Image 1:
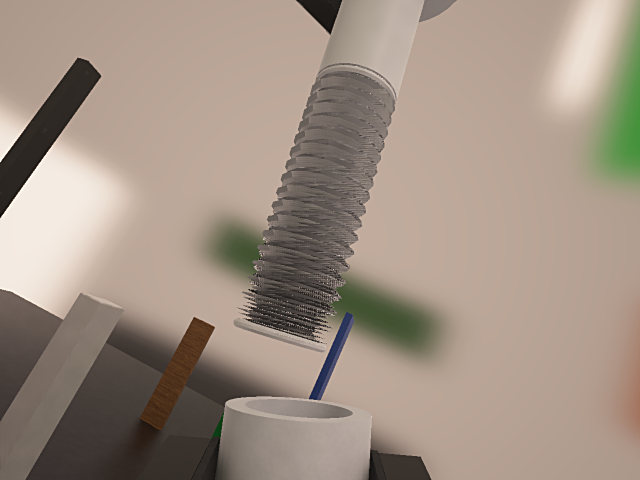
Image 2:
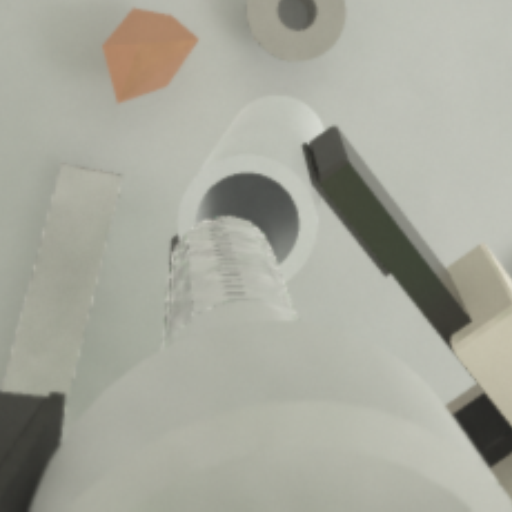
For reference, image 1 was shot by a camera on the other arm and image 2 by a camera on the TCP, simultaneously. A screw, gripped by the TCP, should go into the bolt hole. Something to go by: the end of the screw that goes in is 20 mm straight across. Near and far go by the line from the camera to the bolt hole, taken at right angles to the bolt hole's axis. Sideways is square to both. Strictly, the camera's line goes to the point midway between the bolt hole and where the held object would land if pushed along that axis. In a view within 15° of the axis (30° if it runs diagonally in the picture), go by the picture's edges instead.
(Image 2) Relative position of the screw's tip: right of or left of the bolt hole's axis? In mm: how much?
1.5 mm left
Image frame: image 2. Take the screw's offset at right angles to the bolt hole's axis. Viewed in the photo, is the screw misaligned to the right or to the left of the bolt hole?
Left
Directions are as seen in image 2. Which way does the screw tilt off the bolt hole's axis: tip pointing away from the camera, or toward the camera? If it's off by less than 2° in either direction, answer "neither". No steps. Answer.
away
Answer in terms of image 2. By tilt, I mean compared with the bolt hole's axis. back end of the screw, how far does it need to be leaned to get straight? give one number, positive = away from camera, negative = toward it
+9°
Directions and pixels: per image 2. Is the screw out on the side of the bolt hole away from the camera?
Yes
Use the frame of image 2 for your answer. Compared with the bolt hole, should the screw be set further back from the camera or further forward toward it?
Further forward
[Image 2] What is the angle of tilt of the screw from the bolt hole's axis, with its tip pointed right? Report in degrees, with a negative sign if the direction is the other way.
-7
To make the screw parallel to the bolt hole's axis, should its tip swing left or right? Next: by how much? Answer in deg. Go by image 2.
7° right
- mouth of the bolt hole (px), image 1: [298, 407]
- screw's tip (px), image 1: [278, 339]
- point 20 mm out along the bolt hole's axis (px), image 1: [308, 304]
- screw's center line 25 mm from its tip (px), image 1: [314, 223]
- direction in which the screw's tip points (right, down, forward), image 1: [-0.28, 0.93, -0.24]
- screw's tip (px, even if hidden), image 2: [222, 267]
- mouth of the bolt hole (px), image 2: [247, 224]
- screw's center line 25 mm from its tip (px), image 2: [227, 306]
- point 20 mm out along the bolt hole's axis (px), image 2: [234, 257]
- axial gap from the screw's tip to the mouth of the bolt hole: 12.5 mm
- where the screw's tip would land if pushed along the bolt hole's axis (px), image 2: [231, 246]
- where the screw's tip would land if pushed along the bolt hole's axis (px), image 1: [271, 406]
